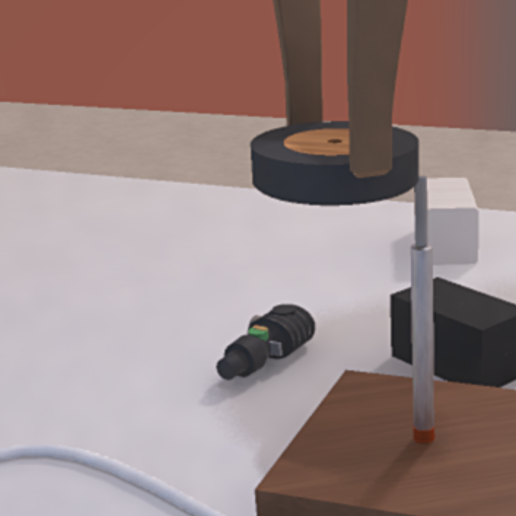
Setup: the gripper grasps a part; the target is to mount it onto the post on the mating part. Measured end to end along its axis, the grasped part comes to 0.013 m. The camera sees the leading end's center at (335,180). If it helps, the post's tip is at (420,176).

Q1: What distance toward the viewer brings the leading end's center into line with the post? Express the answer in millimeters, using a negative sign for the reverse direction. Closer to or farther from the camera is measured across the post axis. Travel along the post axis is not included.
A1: -7
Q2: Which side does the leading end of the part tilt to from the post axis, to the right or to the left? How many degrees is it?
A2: left, 1°
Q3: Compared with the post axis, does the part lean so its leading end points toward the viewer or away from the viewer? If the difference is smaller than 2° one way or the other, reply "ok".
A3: ok
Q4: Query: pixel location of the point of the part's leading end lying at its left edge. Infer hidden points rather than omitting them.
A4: (252,181)
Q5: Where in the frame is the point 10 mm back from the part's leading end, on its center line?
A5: (335,151)
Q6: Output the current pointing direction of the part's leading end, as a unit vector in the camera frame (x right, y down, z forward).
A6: [0.01, 0.93, 0.38]
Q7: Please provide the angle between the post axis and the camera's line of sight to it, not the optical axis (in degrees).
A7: 75°
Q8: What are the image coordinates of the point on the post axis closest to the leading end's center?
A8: (420,172)
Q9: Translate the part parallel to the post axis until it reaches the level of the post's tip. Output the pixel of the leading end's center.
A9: (336,184)
